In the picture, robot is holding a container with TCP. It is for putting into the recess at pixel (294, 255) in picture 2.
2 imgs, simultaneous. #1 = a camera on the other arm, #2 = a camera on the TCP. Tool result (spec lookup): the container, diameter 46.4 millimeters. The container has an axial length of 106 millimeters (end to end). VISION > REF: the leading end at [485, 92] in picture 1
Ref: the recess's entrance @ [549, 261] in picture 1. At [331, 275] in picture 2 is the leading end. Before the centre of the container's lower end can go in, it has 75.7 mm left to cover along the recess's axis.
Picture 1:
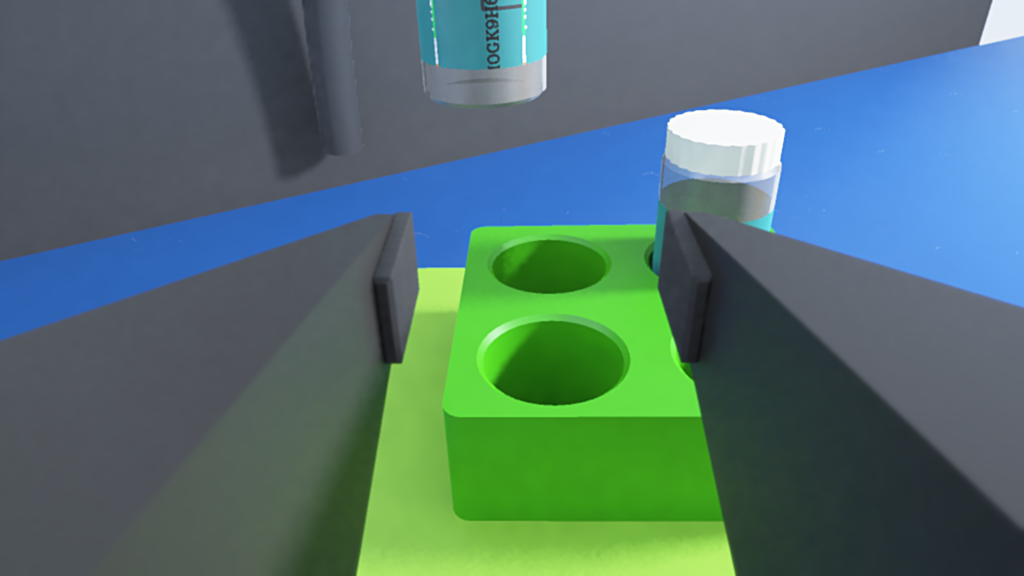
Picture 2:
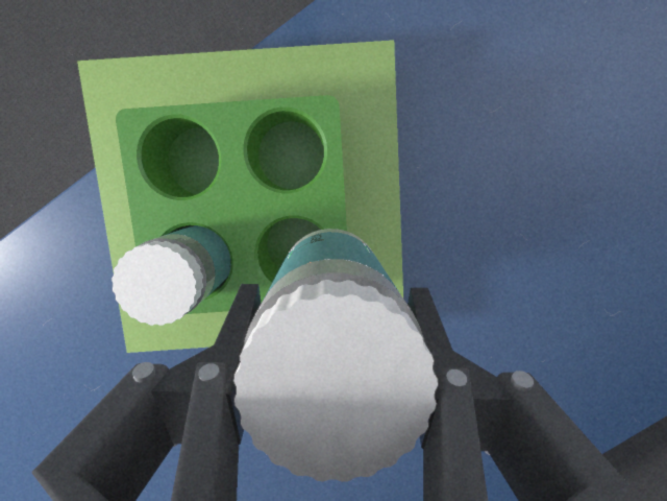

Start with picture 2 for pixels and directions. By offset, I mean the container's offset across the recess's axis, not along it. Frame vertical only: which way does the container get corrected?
Toward the bottom

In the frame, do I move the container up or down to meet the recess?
down

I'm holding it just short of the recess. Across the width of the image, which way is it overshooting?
To the right.

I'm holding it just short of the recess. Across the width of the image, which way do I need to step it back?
To the left.
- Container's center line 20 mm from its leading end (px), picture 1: [483, 37]
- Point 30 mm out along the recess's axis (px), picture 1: [549, 198]
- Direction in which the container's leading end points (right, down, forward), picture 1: [0.03, 0.86, 0.52]
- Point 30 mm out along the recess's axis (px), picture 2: [290, 264]
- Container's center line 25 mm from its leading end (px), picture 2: [331, 289]
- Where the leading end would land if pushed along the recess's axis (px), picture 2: [329, 249]
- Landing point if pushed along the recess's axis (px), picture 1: [493, 265]
